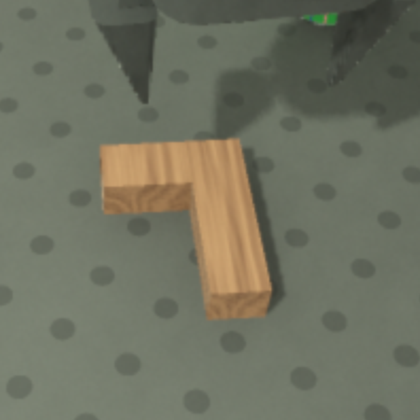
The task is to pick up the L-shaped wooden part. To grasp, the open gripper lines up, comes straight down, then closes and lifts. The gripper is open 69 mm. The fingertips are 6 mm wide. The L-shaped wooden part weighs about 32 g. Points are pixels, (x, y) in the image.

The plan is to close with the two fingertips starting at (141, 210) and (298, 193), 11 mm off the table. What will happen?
It's held firmly, and lifts cleanly.
